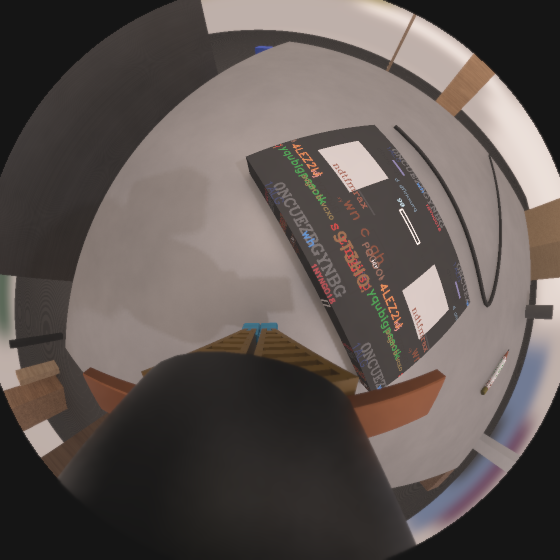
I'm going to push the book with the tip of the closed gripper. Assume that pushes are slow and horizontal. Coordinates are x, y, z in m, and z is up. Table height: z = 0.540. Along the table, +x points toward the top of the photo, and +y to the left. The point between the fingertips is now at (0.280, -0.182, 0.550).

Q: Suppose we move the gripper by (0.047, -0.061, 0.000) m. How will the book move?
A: It slides along with almost no turn.

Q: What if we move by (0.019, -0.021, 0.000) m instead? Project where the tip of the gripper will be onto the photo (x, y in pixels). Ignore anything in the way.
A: (295, 298)

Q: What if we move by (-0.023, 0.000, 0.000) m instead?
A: (261, 363)
